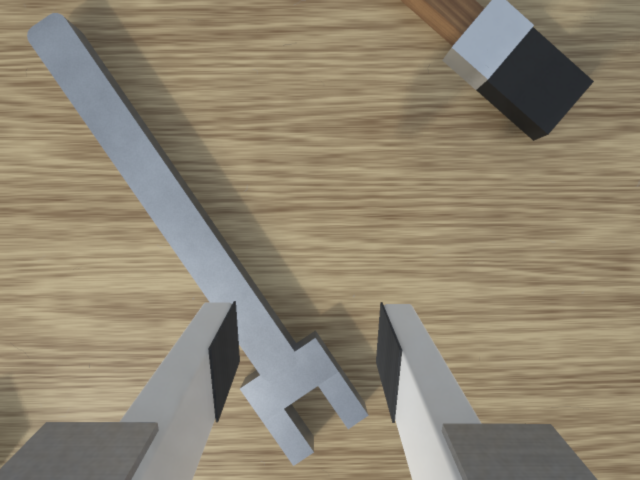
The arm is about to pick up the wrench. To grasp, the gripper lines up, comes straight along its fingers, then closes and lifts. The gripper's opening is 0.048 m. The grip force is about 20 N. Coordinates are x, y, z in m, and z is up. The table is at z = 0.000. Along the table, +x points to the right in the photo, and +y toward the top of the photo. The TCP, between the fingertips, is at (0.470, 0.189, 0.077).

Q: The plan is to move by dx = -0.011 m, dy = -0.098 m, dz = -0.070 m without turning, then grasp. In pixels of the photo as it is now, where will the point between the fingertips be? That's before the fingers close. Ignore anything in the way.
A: (292, 463)

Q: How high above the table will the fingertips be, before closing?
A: 0.008 m

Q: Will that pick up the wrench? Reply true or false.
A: false

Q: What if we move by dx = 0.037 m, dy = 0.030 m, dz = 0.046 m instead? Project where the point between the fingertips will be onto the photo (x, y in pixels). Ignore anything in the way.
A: (490, 256)

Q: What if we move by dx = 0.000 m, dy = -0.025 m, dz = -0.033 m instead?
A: (310, 363)
